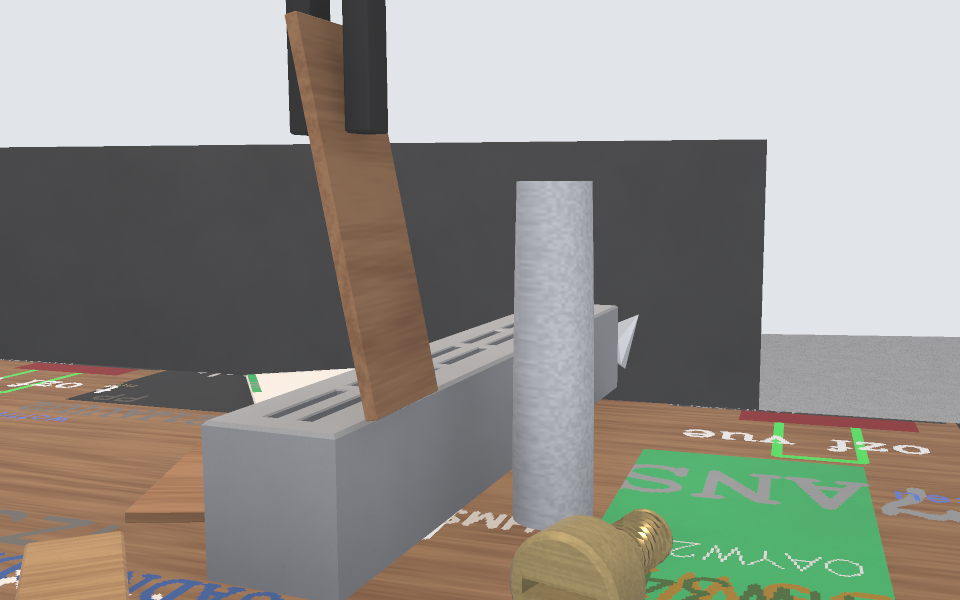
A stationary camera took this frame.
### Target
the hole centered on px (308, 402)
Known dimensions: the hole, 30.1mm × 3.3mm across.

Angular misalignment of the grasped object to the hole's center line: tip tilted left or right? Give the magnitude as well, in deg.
right, 10 deg
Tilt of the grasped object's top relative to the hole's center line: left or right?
left
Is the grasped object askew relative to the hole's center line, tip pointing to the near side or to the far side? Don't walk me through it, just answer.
near side
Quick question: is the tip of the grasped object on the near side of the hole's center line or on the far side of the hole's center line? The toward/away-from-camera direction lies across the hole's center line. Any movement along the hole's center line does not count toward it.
near side
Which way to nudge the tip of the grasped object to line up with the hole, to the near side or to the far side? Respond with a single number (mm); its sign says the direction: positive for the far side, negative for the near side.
14.3
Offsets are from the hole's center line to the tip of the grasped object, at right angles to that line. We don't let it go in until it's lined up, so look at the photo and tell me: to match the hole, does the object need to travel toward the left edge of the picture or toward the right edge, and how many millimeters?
Toward the left edge, 21.1 mm
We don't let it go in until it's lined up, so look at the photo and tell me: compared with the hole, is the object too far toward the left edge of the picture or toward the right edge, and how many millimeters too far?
Toward the right edge, 21.1 mm
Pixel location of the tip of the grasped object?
(404, 405)
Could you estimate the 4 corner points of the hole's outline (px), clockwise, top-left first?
(263, 416), (336, 389), (348, 390), (277, 417)
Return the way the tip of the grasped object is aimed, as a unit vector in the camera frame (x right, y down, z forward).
[0.19, 0.98, 0.04]
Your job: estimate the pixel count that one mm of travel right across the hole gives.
4.4
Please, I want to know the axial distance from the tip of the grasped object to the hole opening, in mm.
1.9 mm
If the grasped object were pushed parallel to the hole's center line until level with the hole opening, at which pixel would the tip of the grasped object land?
(404, 413)
